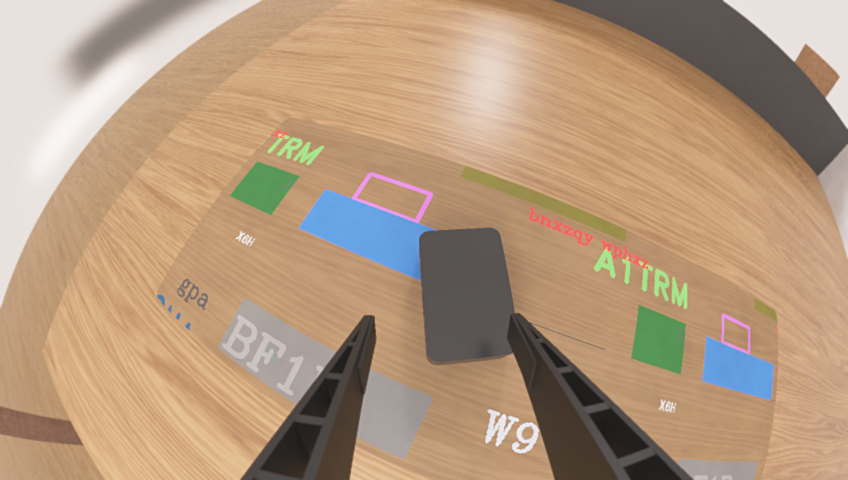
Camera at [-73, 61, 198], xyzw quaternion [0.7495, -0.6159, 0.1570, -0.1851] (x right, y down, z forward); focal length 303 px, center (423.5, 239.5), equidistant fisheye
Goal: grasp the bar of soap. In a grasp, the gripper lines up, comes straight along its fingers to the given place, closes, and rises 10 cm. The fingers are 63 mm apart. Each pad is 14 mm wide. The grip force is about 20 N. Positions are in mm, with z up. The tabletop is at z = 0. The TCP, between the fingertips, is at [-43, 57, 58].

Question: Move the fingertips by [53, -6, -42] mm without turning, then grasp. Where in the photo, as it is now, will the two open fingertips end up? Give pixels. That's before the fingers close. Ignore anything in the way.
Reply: [413, 265] and [507, 264]

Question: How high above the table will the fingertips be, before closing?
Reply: 15 mm

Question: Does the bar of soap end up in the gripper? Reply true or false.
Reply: true

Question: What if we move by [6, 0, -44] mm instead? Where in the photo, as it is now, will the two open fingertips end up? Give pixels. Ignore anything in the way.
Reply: [388, 332] and [490, 331]

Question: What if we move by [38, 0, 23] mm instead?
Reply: [389, 234] and [527, 235]

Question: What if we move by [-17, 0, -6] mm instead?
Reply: [369, 364] and [500, 362]
